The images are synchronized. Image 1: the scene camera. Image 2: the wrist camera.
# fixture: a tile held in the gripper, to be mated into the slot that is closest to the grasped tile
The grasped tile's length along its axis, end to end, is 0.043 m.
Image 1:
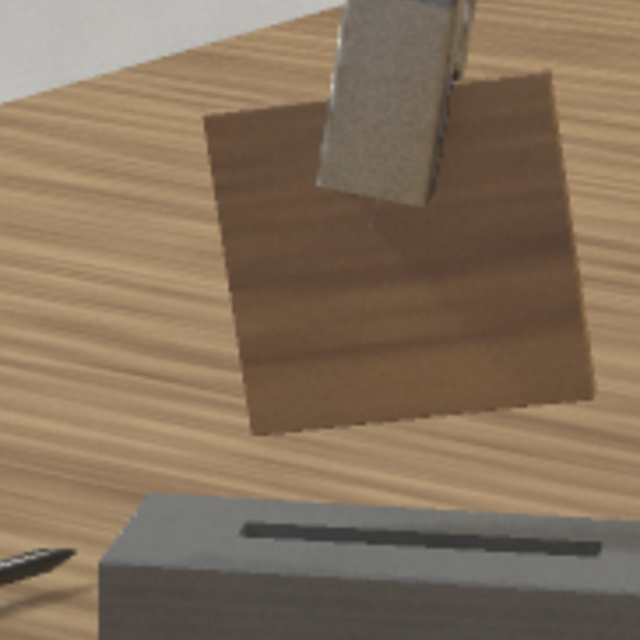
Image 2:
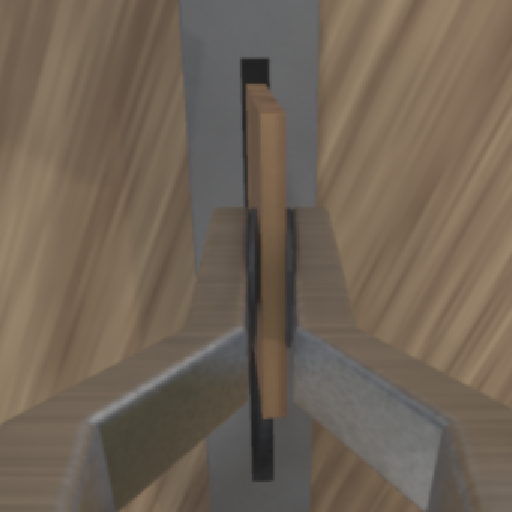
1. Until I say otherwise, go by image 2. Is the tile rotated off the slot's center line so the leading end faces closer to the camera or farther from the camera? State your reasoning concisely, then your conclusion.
Leading end at (257, 204)
30 mm back along its center line: (267, 249)
If it were straight, that would be at (258, 278)
The difference has a component of 27.7 px closer to the camera
At about 5.53 px/mm, that's 27.7 / 5.53 = 5.0 mm
Its rear end leans asin(5.0 / 30) = 10° that way, so its leading end points farther from the camera
So: Farther

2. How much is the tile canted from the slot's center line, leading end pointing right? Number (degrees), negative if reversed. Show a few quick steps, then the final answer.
Leading end at (257, 204)
30 mm back along its center line: (267, 249)
If it were straight, that would be at (258, 278)
The difference has a component of 9.6 px right
At about 6.25 px/mm, that's 9.6 / 6.25 = 1.5 mm
Its rear end leans asin(1.5 / 30) = 3° that way, so its leading end points left
So: -3

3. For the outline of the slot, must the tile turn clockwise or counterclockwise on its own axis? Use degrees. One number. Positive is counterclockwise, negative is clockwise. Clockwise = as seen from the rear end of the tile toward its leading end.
1
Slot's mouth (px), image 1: (420, 539)
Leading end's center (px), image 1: (424, 415)
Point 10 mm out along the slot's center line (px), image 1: (421, 467)
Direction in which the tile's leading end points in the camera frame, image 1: [0.14, 0.98, 0.10]
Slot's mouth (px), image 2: (257, 170)
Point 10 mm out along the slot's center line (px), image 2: (257, 188)
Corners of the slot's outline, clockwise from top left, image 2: (240, 58), (269, 57), (271, 269), (246, 269)
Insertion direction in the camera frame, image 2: [-0.02, -0.47, 0.88]
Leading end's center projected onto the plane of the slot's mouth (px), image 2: (256, 172)
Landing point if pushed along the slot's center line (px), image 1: (422, 539)
